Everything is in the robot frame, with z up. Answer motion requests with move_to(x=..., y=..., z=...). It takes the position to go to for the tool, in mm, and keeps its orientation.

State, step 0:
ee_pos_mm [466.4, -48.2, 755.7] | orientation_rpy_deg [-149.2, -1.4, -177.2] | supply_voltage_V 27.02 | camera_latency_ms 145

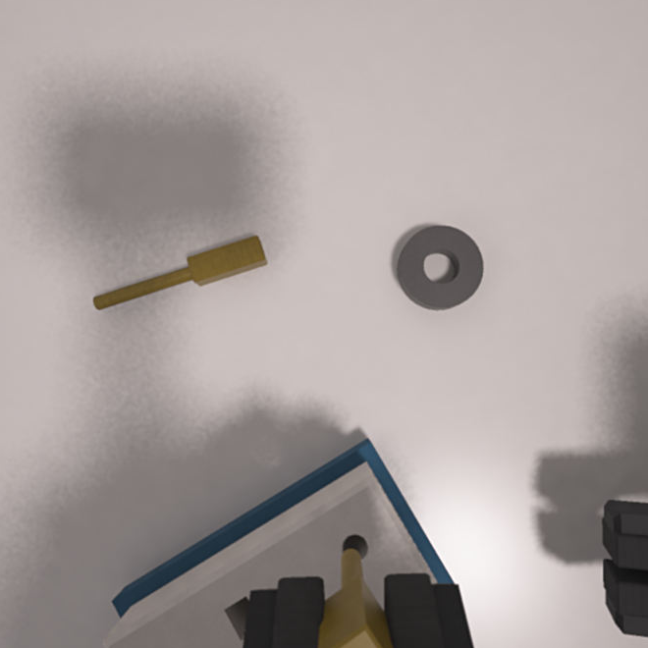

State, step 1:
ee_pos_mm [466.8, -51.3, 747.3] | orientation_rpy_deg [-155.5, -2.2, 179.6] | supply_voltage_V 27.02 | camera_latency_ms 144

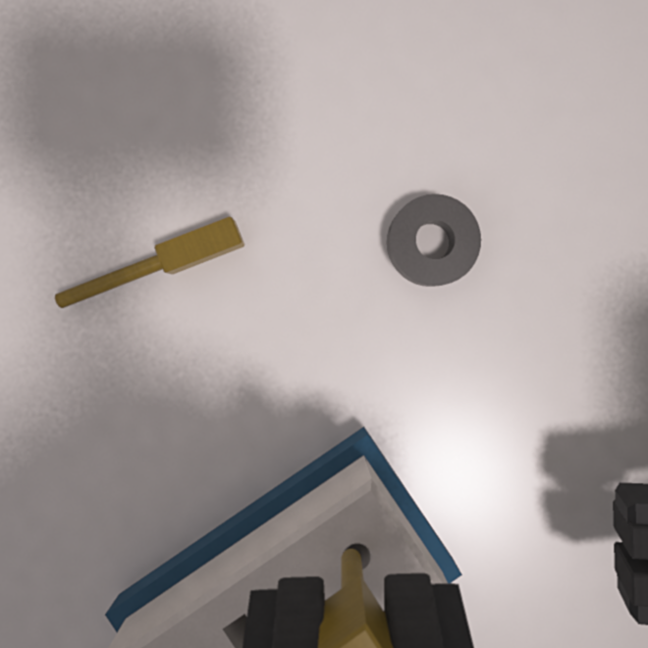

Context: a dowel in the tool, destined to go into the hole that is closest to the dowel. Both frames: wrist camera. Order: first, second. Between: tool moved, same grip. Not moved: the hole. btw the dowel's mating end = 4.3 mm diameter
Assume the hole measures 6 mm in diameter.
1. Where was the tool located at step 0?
[466.4, -48.2, 755.7]
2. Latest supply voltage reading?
27.02 V
